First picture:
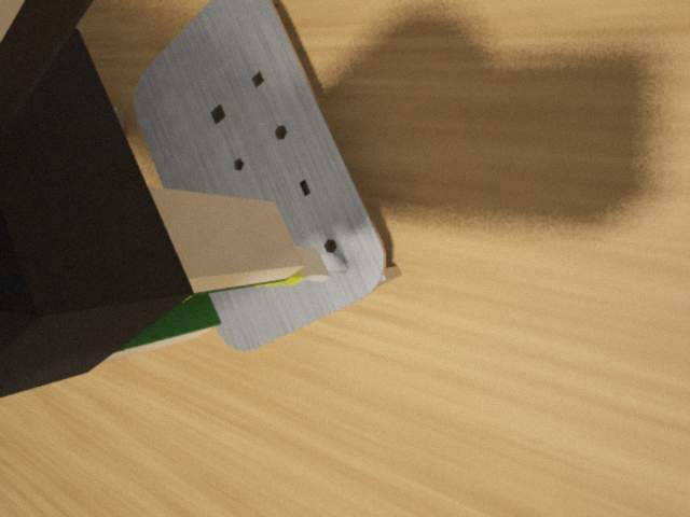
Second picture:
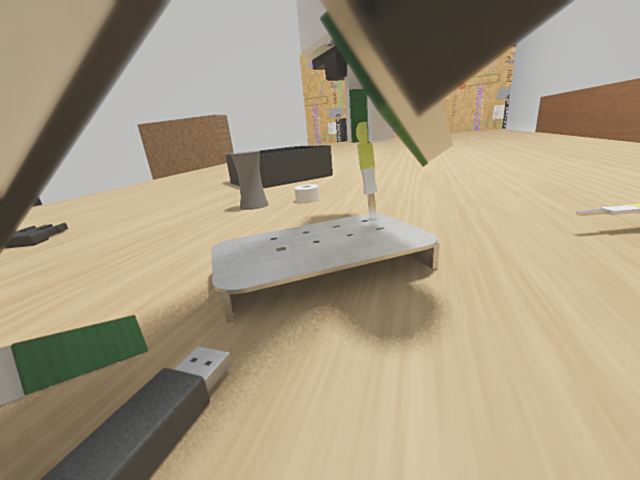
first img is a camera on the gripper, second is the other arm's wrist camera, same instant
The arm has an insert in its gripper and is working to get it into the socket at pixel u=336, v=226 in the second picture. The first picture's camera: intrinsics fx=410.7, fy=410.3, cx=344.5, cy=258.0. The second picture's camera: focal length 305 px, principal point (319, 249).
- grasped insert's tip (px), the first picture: (342, 265)
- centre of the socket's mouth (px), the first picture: (305, 187)
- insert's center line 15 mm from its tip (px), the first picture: (318, 264)
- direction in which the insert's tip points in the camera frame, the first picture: [0.37, 0.04, 0.93]
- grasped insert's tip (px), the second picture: (373, 218)
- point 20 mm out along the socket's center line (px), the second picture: (333, 191)
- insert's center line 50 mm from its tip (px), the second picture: (363, 129)
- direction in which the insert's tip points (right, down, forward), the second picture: [0.16, 0.95, 0.26]
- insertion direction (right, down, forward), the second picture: [0.09, 0.93, 0.37]
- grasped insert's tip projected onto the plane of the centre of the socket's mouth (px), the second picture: (373, 218)
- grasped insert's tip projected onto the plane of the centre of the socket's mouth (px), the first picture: (342, 265)
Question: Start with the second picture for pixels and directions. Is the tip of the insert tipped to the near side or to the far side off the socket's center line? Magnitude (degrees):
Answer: near side, 6°
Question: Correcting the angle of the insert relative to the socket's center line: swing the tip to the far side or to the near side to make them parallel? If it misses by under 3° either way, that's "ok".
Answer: far side
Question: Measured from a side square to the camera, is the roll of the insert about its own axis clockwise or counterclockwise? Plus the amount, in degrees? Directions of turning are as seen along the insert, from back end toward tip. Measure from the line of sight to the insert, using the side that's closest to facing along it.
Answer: Can't tell exactly from this view: somewhere between 24° clockwise and 43° counterclockwise. A closer look or another angle would help.
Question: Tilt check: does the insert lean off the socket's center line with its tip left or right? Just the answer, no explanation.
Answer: right
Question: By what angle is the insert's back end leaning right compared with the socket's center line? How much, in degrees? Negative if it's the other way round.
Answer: -5
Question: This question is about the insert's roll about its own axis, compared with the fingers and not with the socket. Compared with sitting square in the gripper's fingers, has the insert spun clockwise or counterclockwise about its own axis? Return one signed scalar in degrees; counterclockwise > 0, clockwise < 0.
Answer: 0
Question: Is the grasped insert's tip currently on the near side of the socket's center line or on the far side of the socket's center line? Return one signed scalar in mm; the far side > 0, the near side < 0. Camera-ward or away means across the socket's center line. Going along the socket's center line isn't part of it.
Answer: 11.3
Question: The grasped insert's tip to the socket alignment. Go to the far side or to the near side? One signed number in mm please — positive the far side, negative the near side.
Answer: -11.3
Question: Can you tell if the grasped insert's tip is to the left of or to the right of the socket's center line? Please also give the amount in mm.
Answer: right, 21.6 mm
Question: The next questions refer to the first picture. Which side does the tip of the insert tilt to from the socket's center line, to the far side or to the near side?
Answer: far side
